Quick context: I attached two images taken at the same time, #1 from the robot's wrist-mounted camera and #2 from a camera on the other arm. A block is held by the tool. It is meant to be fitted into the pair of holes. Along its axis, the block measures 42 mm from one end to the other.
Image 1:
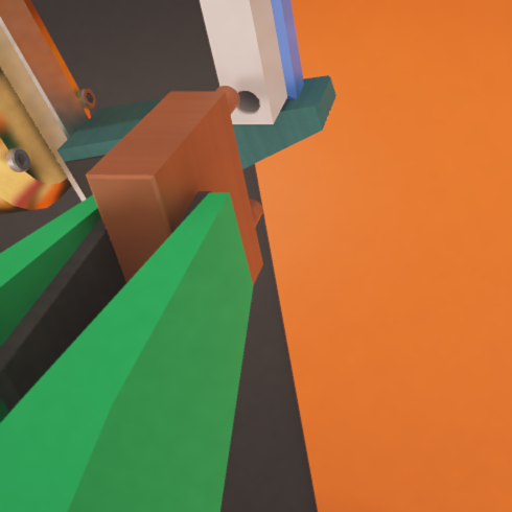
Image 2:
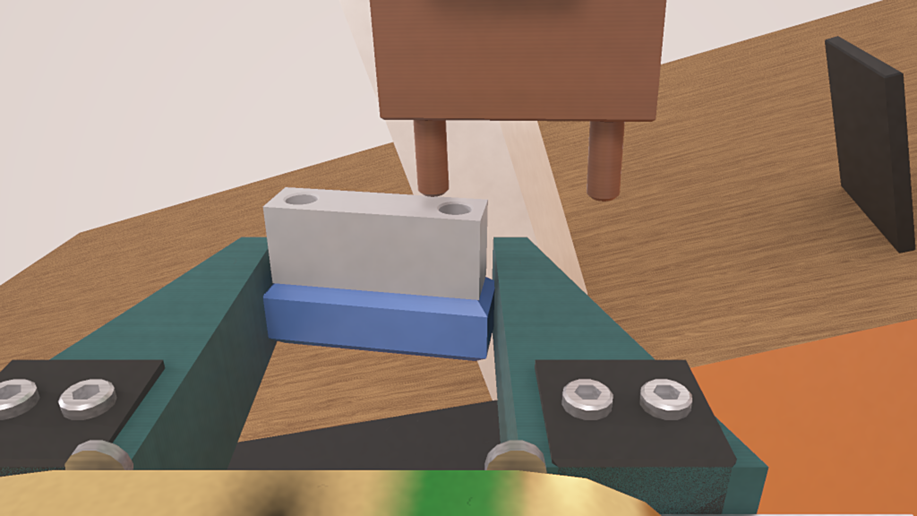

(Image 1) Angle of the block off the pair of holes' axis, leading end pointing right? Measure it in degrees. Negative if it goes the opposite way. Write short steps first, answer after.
Leading end at [241, 154]
10 mm back along its center line: [224, 179]
If it were straight, that would be at [226, 180]
The difference has a component of 1.3 px left
At about 5.45 px/mm, that's 1.3 / 5.45 = 0.2 mm
Its tail end leans asin(0.2 / 10) = 1° that way, so its leading end points right
So: 1
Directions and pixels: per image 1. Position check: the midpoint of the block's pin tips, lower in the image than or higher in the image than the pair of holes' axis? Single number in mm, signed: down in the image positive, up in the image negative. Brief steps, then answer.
Leading end at [241, 154], pair of holes at [233, 41]
Gap along the axis ≈ 3.4 mm
Pushed straight in, it lands at [245, 146]
Its miss has a component of 106.9 px down in the image
Scale that way ≈ 5.07 px/mm
Offset = 106.9 / 5.07 = 21.1 mm
So: 21.1
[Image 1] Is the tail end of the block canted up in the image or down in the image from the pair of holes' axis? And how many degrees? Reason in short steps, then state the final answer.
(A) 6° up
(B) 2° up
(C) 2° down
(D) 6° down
Leading end at [241, 154]
10 mm back along its center line: [224, 179]
If it were straight, that would be at [226, 180]
The difference has a component of 1.7 px up in the image
At about 4.87 px/mm, that's 1.7 / 4.87 = 0.3 mm
Its tail end leans asin(0.3 / 10) = 2° that way, so its leading end points down in the image
So: B
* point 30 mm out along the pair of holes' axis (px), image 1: [175, 114]
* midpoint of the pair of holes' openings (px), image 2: [377, 203]
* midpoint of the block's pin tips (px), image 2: [516, 194]
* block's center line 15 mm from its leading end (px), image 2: [516, 88]
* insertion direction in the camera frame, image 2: [0.00, 0.90, 0.43]
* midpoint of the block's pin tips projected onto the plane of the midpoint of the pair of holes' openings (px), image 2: [515, 216]
